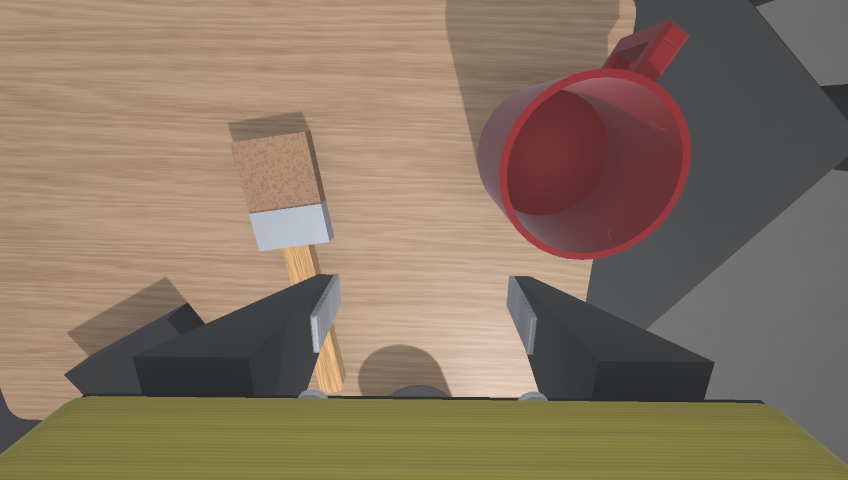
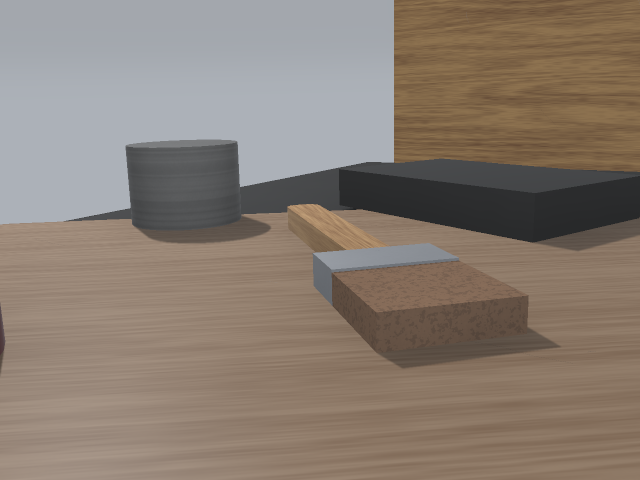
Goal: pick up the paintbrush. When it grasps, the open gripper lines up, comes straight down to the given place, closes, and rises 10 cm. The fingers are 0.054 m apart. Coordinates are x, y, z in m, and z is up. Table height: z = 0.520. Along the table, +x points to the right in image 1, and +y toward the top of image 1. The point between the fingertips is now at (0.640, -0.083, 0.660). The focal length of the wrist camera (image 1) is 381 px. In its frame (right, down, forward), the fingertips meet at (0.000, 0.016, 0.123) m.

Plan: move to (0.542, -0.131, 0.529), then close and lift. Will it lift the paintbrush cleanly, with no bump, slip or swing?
Yes.

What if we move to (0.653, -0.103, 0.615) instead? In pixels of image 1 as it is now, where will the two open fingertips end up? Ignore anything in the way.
(393, 285) and (512, 286)

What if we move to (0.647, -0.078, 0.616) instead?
(378, 232) and (503, 234)
